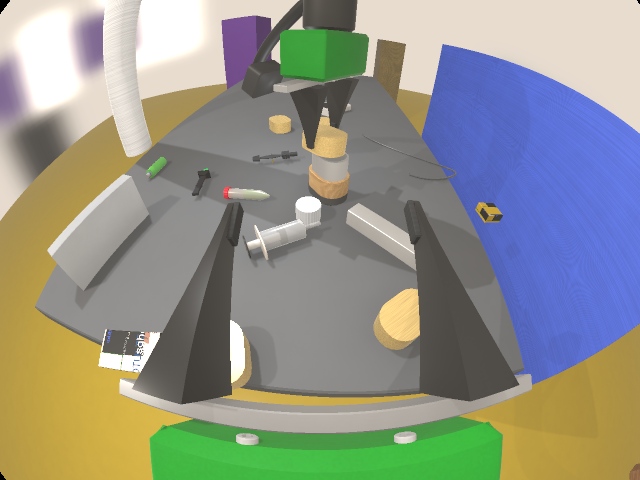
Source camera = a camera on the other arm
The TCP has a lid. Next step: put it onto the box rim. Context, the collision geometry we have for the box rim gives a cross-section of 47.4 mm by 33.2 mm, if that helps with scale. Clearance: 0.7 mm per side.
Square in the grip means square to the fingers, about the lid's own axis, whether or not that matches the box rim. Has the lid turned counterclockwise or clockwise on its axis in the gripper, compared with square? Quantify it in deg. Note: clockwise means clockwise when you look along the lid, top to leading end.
clockwise, 15°
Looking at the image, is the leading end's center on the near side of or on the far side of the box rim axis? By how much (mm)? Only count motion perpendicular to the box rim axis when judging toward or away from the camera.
Unclear from this view: probably between 11.0 mm to the near side and 0.0 mm. A closer look or another angle would help.
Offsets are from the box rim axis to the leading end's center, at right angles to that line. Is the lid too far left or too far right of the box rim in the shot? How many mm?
Left, 8.6 mm
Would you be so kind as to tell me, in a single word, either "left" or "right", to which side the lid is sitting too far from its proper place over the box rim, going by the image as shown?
left
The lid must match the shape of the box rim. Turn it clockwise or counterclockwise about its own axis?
clockwise
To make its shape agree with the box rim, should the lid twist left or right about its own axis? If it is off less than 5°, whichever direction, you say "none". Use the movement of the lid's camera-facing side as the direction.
left
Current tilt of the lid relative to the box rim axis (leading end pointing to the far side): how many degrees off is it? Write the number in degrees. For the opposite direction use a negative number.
-5
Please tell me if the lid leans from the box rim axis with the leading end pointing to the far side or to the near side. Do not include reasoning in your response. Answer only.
near side
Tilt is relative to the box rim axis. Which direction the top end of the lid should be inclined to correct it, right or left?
It should be inclined to the left.
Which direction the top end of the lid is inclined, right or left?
It is inclined to the right.
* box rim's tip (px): (330, 152)
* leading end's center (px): (323, 149)
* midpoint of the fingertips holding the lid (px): (322, 141)
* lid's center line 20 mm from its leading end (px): (325, 132)
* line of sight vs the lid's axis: 69°
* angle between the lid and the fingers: 6°
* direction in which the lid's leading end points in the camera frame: [-0.11, 0.73, 0.68]
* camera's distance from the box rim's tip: 29.0 cm
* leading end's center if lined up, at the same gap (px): (330, 146)
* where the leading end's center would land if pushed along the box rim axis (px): (322, 155)
